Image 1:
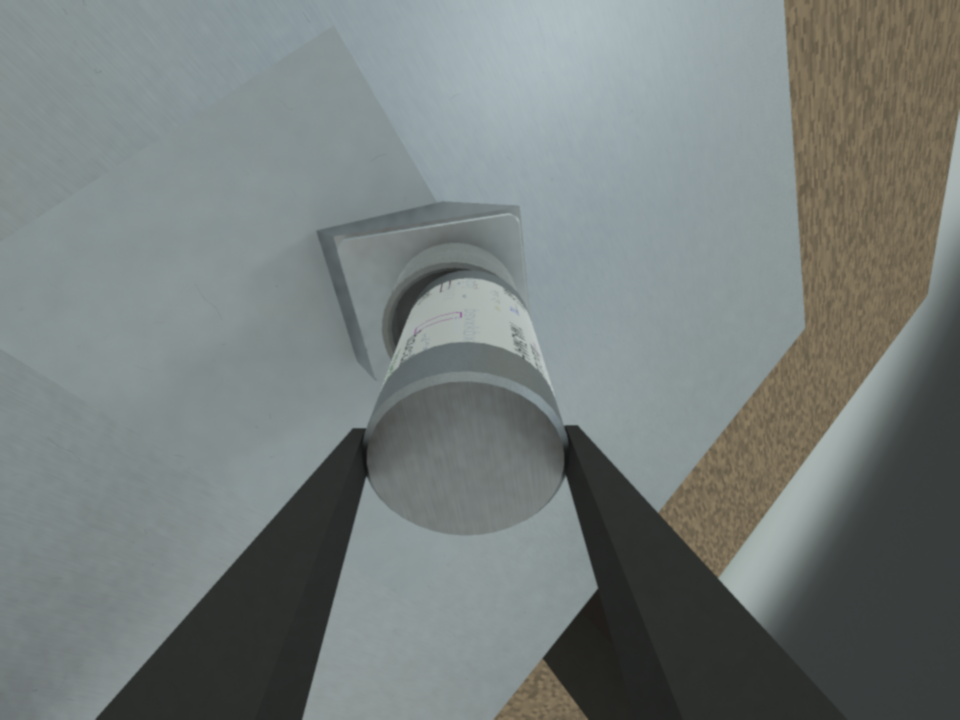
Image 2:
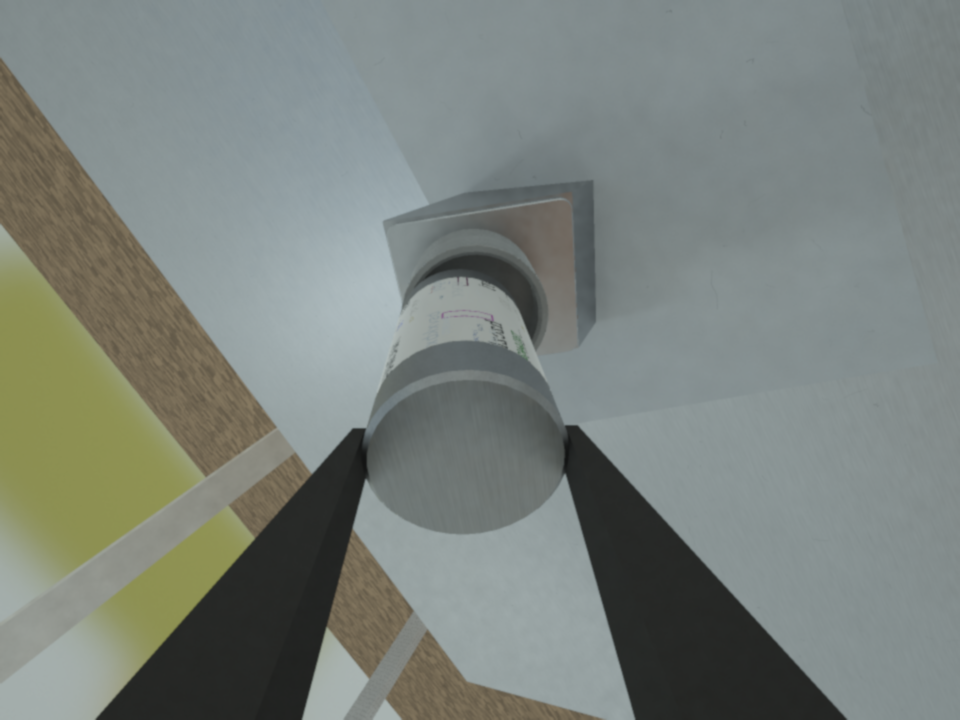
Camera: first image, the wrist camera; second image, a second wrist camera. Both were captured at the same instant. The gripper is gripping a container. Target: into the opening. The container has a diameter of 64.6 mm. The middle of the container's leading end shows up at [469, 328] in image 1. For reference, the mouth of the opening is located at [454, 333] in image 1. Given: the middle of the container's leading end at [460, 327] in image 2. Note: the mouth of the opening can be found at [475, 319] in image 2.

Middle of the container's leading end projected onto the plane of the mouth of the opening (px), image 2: [460, 326]
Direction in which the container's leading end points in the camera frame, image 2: [-0.05, -0.46, 0.89]
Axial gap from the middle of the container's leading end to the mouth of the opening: 2.3 mm
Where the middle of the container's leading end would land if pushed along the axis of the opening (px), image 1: [469, 327]
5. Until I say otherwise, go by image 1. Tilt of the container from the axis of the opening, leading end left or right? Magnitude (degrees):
Right, 1°
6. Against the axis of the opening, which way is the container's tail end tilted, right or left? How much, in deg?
Left, 1°
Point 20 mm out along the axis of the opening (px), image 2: [476, 334]
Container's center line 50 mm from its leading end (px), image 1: [468, 373]
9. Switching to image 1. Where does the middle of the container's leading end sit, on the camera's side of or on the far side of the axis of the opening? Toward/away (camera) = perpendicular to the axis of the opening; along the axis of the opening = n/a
Camera's side
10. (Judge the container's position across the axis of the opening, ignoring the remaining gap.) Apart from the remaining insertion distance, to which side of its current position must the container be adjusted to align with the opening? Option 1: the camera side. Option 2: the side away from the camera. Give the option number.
2
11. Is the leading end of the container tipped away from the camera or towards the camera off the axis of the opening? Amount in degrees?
0°
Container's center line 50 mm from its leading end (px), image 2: [462, 372]
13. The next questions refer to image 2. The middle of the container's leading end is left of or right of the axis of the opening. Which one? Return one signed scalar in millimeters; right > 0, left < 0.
-8.2
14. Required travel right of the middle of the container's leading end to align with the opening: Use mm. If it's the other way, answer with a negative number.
+8.2
